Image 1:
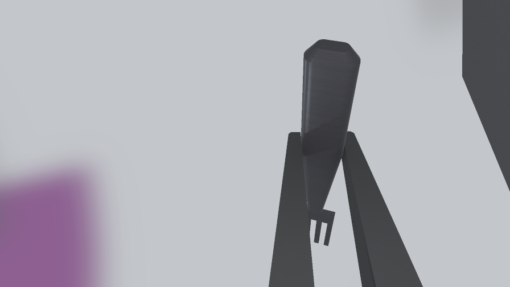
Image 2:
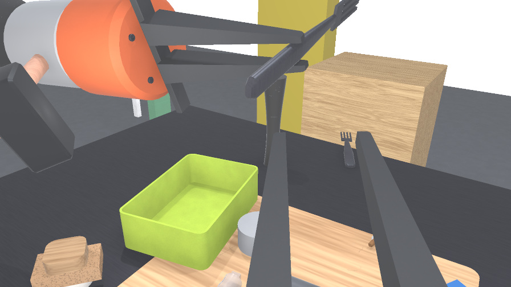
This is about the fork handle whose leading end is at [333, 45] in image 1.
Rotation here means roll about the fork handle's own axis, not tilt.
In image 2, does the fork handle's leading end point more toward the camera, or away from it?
Toward

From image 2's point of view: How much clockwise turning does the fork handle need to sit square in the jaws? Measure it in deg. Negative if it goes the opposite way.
-17

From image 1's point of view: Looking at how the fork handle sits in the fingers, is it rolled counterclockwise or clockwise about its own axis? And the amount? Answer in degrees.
Clockwise, 17°
